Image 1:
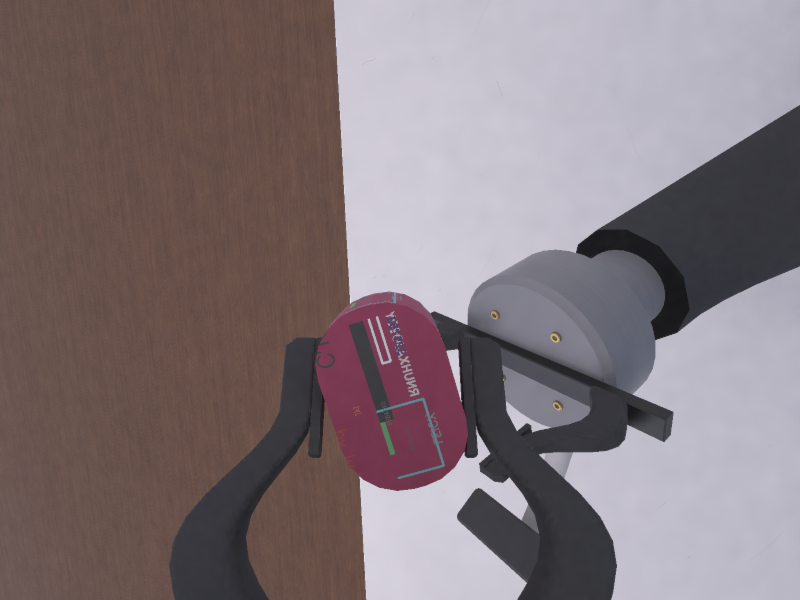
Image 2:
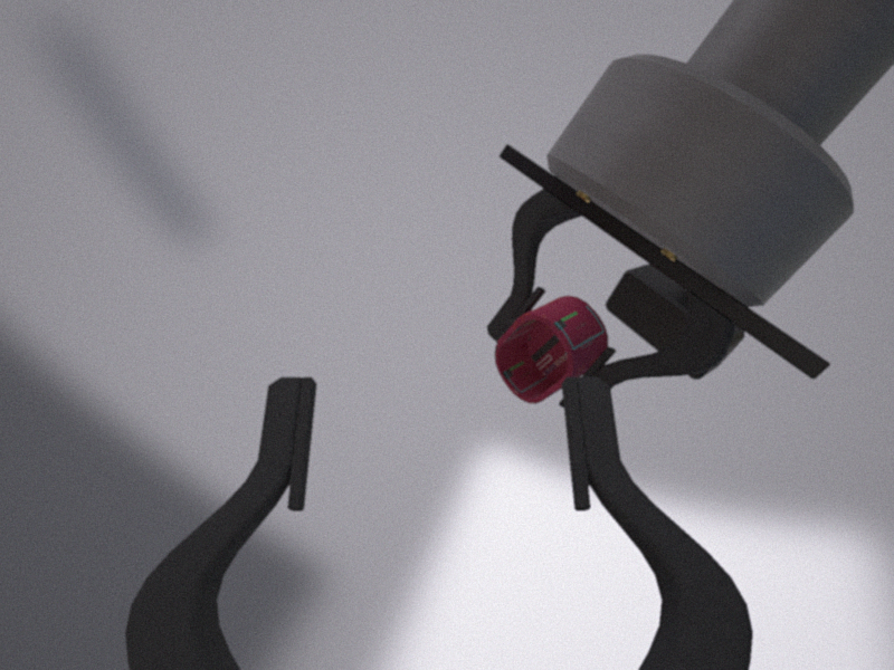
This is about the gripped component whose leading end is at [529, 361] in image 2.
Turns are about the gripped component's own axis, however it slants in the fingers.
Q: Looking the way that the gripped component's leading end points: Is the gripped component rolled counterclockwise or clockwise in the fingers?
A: Counterclockwise
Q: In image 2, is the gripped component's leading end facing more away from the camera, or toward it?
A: Toward
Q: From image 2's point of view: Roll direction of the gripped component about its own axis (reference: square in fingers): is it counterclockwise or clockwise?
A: Clockwise
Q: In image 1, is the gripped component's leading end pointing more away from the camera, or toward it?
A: Away
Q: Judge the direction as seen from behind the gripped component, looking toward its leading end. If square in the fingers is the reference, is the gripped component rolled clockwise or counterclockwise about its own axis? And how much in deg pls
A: Counterclockwise, 16.8°
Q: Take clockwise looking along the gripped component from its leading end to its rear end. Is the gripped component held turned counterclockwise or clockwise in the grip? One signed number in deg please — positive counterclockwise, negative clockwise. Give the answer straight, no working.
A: -16.8
